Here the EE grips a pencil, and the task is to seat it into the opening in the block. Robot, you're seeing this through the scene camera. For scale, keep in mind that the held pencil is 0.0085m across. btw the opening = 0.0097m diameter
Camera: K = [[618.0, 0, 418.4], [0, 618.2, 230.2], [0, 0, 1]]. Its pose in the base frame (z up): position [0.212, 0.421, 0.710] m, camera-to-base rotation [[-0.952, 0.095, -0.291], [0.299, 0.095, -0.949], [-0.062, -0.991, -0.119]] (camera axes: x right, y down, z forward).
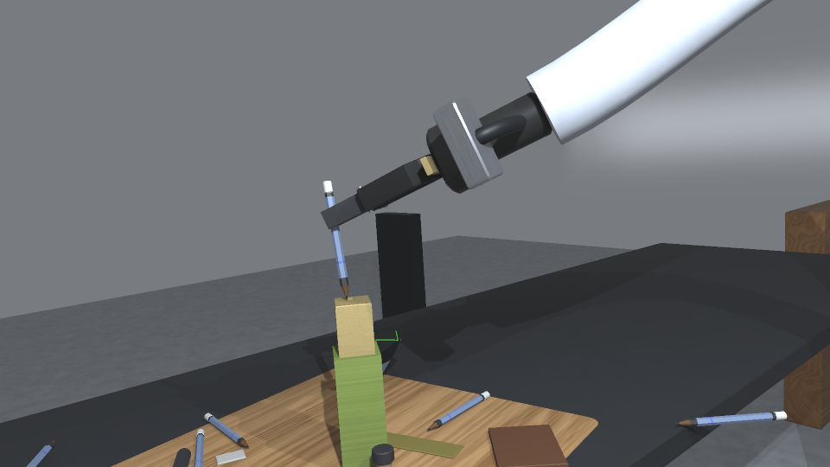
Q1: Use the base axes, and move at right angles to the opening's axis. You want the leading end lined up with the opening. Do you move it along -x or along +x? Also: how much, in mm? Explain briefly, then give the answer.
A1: Move right ≈ 3.5 mm, along [-0.98, 0.17, 0.00]
Move to the far side ≈ 9.2 mm, along [-0.17, -0.98, 0.00]
x: 3.5 × -0.98 + 9.2 × -0.17 = -5.0 mm
Final answer: -x, 5.0 mm
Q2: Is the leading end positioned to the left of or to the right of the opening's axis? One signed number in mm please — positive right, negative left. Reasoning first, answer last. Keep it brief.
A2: Leading end at (347, 299), opening at (350, 298)
Gap along the axis ≈ 1.9 mm
Pushed straight in, it lands at (347, 301)
Its miss has a component of 3.5 px left
Scale that way ≈ 1.02 px/mm
Offset = 3.5 / 1.02 = 3.4 mm
Final answer: -3.4
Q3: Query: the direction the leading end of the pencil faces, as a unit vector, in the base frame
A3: [-0.06, 0.18, -0.98]
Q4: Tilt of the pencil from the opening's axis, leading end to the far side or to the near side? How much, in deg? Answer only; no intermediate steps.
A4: near side, 10 degrees
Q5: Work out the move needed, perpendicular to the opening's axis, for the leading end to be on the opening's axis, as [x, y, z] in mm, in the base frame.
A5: [-5.0, -8.5, 0.0]
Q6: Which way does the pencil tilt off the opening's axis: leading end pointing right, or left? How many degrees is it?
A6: right, 5 degrees
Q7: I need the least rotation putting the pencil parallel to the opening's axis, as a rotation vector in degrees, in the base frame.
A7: [-10, -4, 0]
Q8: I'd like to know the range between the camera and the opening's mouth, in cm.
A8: 62.3 cm
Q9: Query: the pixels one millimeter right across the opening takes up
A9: 1.0
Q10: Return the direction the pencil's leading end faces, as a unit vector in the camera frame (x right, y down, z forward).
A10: [0.17, 0.98, -0.04]
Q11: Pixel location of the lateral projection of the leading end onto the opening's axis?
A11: (350, 296)
